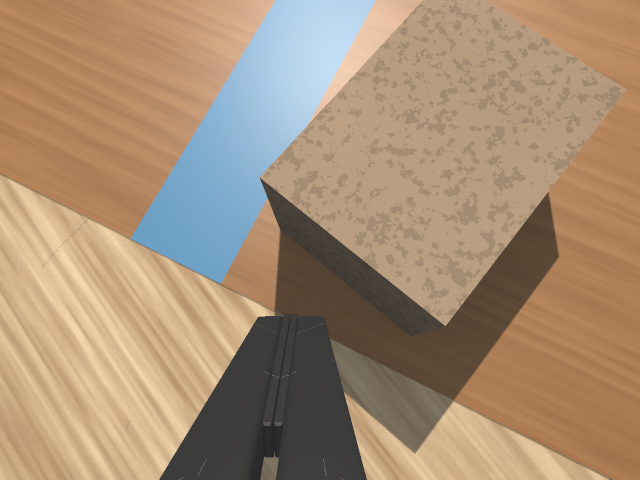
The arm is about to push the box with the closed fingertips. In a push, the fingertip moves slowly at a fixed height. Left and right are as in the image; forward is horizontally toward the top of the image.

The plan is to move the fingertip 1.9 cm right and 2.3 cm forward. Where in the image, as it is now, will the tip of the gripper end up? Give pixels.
(363, 238)

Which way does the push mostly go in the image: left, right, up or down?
up

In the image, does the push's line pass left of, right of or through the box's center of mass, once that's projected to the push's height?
Through it

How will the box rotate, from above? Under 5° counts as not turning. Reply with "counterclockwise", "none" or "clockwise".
none
